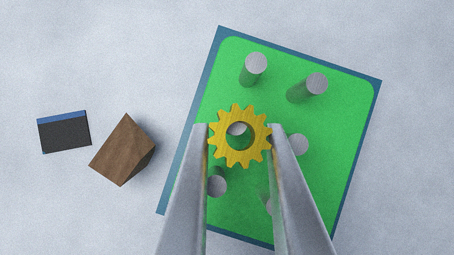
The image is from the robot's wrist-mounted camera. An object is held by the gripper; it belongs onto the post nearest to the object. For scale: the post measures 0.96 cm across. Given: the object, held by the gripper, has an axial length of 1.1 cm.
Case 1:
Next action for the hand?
Tilt the object's back end 2 degrees left, pivoting on its leading end. Shift the object 5.0 mm up in the image. Then push it straight on.
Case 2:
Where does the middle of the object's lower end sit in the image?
(237, 135)
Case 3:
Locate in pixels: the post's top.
(235, 124)
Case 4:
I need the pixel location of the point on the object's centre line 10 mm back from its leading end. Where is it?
(240, 135)
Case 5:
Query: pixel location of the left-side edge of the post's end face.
(224, 124)
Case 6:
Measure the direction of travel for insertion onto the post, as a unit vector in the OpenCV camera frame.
[-0.03, 0.02, 1.00]
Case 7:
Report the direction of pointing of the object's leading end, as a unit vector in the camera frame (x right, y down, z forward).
[-0.07, 0.03, 1.00]
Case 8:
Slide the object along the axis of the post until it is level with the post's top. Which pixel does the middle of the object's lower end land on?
(237, 135)
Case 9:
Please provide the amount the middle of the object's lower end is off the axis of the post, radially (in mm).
5.1
